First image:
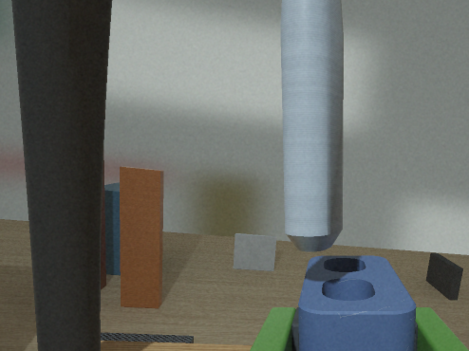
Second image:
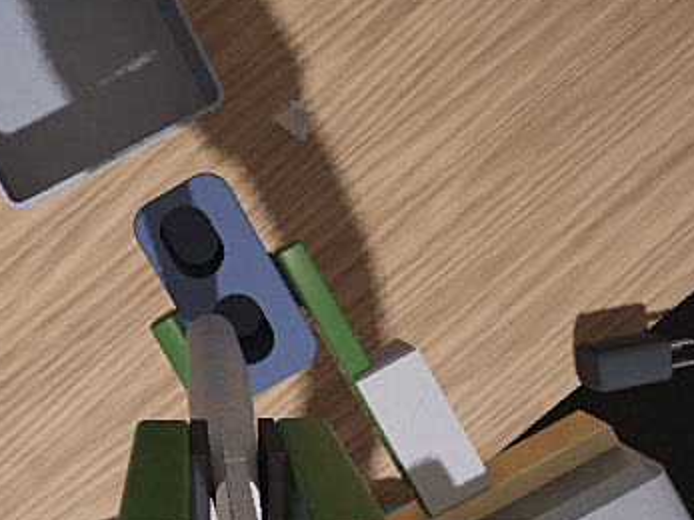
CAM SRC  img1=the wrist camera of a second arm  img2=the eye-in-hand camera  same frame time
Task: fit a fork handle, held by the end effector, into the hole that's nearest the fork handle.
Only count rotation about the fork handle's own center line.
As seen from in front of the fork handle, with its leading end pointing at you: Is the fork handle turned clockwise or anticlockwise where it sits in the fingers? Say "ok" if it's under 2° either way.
Clockwise
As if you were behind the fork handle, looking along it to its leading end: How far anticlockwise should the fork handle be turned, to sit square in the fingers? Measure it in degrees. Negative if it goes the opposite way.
-6
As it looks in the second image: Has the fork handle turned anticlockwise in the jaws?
Yes
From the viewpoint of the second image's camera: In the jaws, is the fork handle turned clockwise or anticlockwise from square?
Anticlockwise
